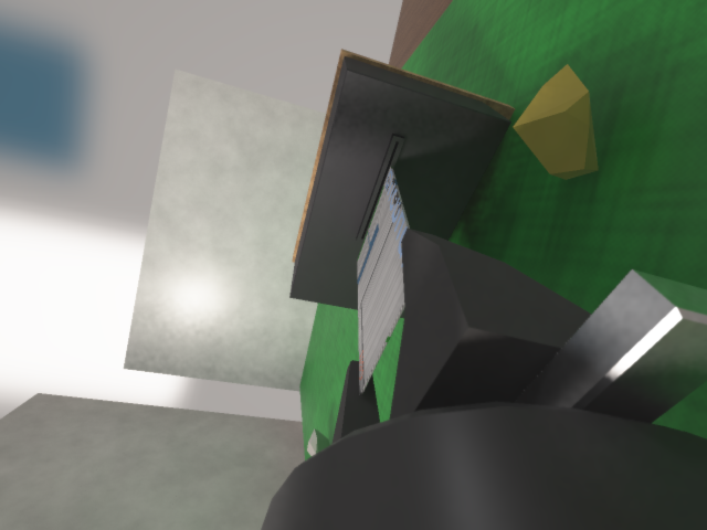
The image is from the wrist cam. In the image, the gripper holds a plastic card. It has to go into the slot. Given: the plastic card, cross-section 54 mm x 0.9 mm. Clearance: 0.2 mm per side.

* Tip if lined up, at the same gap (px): [379, 198]
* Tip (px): [373, 216]
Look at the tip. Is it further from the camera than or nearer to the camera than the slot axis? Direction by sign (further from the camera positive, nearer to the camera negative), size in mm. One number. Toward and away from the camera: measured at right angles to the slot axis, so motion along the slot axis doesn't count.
+9.2
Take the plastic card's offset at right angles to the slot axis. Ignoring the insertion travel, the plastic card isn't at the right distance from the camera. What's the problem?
It's too far from the camera.
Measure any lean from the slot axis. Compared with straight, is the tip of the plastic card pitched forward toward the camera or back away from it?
The tip is pitched back away from the camera.
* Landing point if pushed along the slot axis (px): [372, 212]
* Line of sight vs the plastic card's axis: 26°
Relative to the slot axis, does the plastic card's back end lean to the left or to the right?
Left
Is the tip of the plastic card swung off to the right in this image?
Yes.
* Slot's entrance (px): [378, 194]
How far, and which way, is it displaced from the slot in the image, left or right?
4.7 mm left
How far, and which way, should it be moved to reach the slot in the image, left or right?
4.7 mm right
